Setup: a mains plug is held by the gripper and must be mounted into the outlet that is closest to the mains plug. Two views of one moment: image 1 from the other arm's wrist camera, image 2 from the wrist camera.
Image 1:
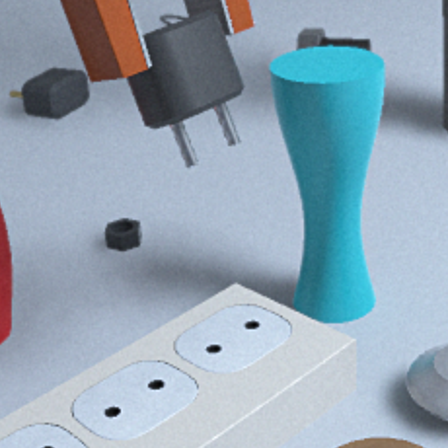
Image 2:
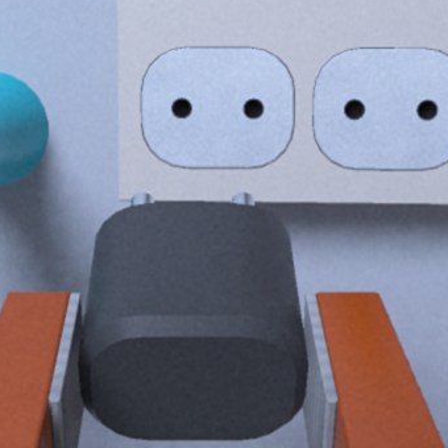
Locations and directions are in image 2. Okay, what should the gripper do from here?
Tilt the mains plug's tail end 23 degrees toward the top of the picture, pivoting on its leading end. Move the mains plug 5 mm to the right and 7 mm toward the top of the picture. Then slide it straight in.
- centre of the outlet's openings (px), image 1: [233, 336]
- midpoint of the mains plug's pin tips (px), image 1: [214, 155]
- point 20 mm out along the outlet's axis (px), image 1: [228, 289]
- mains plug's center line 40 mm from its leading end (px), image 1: [169, 41]
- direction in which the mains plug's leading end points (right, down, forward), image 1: [0.35, 0.91, 0.21]
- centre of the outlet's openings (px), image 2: [217, 108]
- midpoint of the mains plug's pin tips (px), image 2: [192, 199]
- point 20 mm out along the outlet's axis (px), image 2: [217, 122]
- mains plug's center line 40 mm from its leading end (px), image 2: [193, 365]
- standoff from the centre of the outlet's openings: 67 mm
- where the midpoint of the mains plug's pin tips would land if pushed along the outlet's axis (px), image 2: [198, 132]
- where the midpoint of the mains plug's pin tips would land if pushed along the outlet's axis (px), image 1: [230, 324]
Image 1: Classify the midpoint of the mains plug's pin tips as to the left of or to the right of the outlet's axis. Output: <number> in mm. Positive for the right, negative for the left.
-1
